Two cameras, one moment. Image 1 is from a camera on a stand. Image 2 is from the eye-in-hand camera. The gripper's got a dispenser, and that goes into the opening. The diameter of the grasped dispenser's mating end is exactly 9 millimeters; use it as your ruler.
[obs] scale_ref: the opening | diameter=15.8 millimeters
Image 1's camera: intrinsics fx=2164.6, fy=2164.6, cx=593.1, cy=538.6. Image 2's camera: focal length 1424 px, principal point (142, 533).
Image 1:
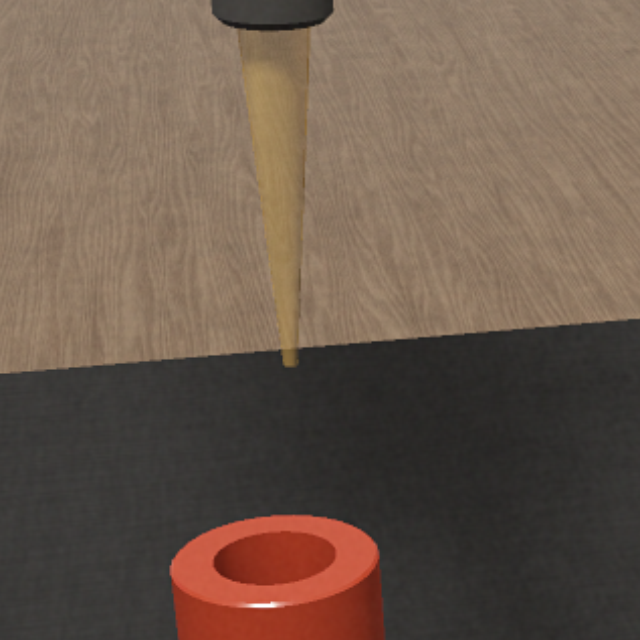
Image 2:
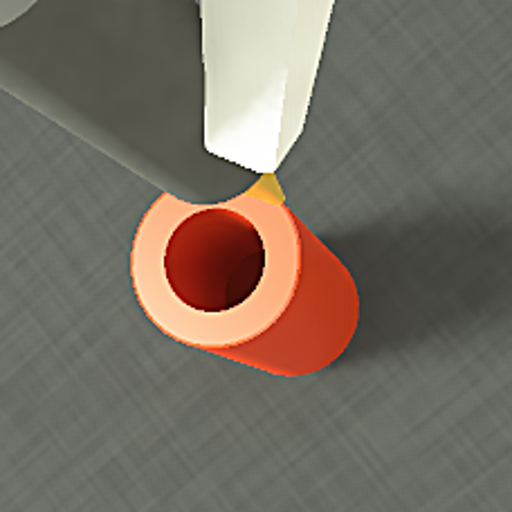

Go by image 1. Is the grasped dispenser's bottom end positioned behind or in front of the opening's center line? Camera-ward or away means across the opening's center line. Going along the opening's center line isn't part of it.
behind

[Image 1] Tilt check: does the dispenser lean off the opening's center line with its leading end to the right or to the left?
left

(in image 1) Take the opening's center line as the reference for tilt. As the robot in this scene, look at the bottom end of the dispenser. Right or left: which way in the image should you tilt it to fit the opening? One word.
right

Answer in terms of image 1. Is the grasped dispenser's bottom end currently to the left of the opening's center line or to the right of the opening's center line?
right

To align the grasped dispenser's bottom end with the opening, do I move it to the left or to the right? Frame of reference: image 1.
left

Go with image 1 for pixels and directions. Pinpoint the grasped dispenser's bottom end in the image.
(290, 364)

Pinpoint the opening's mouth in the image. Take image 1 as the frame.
(274, 557)

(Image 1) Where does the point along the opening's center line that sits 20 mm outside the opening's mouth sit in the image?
(261, 413)

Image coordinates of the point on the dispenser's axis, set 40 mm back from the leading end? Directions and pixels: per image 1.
(275, 57)

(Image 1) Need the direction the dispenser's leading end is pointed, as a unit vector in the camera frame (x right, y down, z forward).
[-0.01, 0.90, 0.43]

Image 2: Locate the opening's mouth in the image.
(214, 260)

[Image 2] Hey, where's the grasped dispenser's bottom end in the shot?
(278, 198)

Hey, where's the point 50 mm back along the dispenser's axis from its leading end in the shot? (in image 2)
(198, 126)

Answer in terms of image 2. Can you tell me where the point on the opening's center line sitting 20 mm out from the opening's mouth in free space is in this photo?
(182, 240)

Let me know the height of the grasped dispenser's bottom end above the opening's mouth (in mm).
21 mm

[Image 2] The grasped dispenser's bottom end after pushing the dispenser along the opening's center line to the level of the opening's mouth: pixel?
(302, 223)

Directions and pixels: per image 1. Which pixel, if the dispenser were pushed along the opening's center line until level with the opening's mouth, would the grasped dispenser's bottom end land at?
(303, 510)

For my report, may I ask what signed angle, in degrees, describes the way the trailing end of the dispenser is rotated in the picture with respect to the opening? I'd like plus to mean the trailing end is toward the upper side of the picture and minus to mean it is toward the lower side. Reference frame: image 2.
-2°

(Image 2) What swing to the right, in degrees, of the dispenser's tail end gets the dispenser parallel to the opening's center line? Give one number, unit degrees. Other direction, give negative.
-1

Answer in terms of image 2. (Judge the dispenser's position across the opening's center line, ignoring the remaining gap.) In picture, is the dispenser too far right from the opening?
Yes

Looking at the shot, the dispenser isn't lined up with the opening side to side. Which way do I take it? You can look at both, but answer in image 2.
Left
